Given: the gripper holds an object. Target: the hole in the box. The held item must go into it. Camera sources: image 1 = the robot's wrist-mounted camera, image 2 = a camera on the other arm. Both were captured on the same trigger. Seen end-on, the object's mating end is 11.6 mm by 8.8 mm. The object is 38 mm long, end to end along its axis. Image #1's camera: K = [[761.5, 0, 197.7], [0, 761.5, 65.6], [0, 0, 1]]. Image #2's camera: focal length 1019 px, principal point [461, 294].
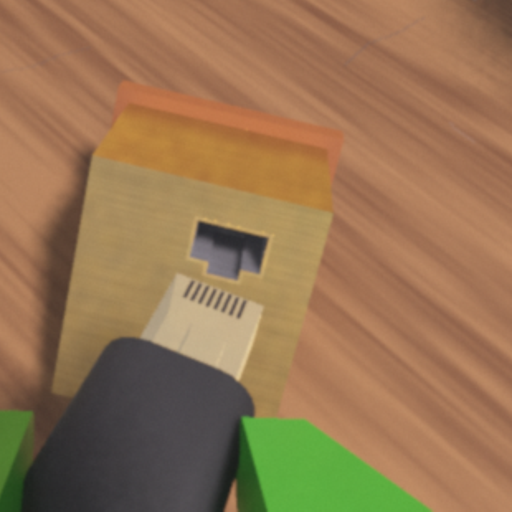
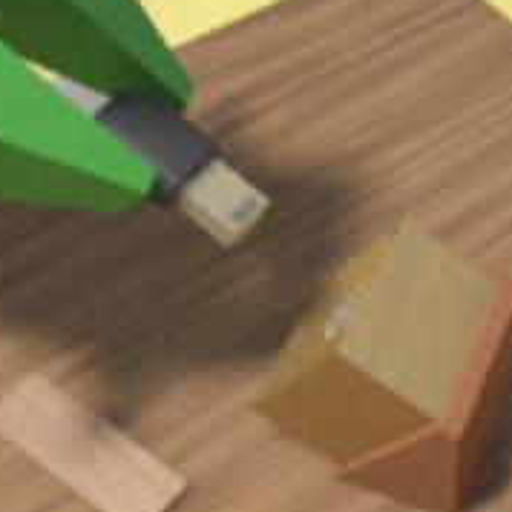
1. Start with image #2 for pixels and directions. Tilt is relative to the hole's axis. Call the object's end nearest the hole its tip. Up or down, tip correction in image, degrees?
Up 4.1°

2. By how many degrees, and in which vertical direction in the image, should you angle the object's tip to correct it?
4.1° up

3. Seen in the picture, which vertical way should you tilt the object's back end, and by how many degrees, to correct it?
Down, 4.1°

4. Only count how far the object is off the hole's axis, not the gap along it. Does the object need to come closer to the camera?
No.

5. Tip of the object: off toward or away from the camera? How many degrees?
Toward, 11.9°

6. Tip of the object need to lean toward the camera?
No

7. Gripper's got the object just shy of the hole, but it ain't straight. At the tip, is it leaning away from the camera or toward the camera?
Toward

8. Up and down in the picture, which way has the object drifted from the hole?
Up

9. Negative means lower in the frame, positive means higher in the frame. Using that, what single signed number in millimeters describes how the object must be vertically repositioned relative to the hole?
-4.4 mm

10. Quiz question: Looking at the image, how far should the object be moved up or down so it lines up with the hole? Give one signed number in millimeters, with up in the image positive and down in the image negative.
-4.4 mm
